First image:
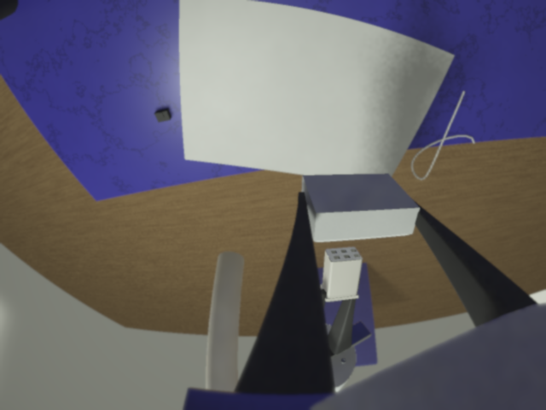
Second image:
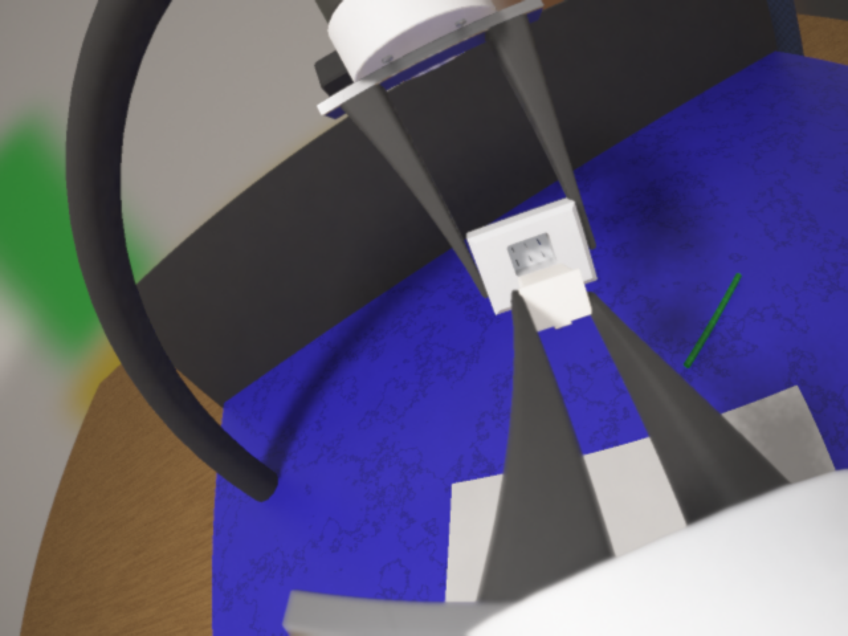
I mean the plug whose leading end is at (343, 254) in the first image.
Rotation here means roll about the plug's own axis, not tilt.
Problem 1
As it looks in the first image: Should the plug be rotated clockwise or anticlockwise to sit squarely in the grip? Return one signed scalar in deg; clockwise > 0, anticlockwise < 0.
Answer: -21
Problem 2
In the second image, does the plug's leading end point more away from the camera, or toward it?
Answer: Away
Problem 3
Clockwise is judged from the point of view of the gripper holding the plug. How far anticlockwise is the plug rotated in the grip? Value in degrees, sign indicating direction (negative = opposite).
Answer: 21
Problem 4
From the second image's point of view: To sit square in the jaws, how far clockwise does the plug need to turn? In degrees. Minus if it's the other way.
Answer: 21
